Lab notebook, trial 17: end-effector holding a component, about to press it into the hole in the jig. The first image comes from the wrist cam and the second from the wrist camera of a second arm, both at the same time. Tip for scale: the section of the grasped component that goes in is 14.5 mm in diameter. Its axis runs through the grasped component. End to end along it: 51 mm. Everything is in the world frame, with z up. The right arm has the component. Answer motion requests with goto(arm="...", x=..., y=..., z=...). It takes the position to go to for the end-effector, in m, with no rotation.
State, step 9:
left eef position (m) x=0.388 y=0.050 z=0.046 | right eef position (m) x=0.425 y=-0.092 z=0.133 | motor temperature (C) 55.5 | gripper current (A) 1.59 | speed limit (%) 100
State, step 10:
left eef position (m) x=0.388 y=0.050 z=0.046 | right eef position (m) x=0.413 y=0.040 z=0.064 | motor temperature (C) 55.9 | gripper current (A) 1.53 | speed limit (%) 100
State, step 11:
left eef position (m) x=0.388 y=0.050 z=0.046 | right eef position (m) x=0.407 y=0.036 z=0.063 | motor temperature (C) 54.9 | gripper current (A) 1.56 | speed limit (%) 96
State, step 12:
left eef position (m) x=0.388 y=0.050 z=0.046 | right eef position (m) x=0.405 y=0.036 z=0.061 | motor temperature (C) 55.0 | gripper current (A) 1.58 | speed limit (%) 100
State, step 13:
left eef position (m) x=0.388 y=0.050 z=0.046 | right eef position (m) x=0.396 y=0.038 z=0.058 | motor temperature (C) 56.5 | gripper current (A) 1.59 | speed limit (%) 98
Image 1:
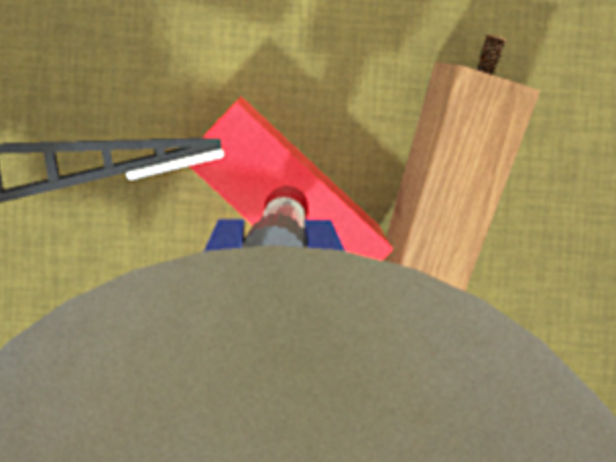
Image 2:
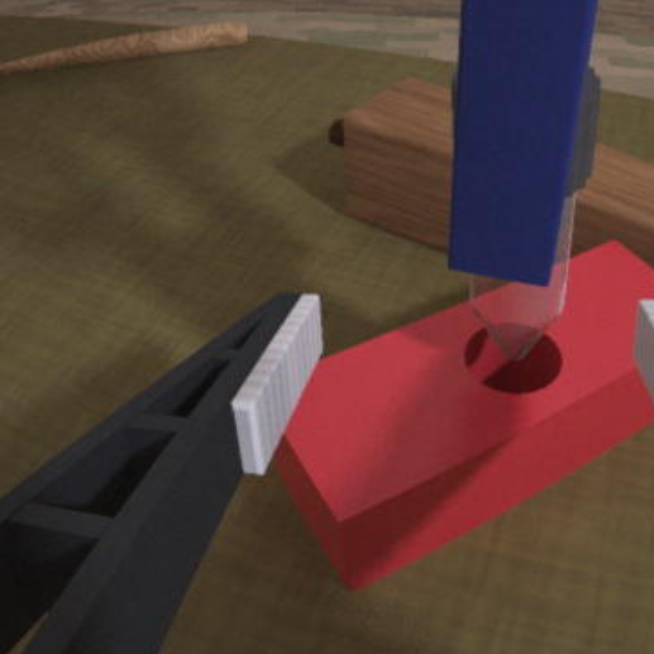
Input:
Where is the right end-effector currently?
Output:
x=0.396 y=0.038 z=0.058
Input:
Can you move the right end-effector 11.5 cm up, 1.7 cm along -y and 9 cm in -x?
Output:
goto(arm="right", x=0.306, y=0.021, z=0.173)
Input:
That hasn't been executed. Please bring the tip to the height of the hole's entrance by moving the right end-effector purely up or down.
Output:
goto(arm="right", x=0.396, y=0.038, z=0.057)
